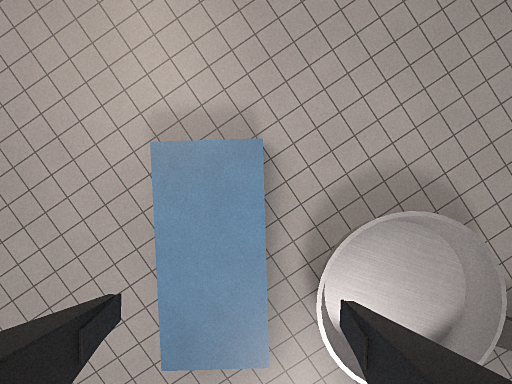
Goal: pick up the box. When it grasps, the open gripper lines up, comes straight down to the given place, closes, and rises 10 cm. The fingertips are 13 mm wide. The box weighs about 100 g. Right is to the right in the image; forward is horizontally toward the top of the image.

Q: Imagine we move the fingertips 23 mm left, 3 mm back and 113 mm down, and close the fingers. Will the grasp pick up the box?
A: Yes.

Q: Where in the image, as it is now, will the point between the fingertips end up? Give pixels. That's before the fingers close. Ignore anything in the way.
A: (211, 254)

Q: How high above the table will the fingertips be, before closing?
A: 18 mm

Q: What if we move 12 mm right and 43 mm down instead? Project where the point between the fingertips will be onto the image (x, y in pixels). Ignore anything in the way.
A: (256, 279)

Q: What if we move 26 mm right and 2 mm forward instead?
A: (287, 305)

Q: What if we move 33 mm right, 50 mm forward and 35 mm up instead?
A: (318, 210)

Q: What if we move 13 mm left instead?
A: (201, 309)

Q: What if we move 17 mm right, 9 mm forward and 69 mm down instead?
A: (264, 254)

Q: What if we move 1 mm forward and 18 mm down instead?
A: (233, 294)

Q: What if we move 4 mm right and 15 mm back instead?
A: (239, 340)
